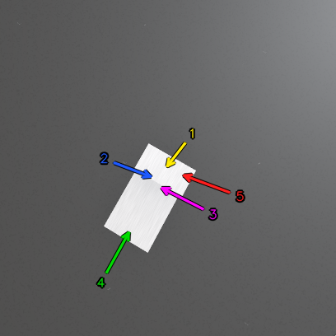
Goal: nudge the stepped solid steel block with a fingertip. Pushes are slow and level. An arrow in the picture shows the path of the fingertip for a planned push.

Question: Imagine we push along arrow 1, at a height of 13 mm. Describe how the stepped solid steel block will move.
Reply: It slides along with almost no turn.
